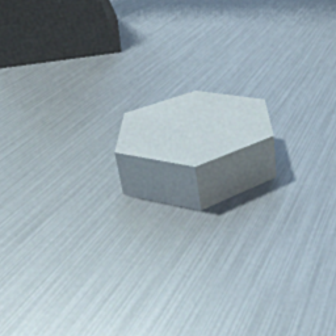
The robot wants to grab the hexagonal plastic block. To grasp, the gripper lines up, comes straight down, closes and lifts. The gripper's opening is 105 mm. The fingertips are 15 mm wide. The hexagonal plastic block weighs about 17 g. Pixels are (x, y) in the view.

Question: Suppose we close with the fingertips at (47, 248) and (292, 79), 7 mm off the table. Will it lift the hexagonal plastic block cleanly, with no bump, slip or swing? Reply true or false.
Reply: true
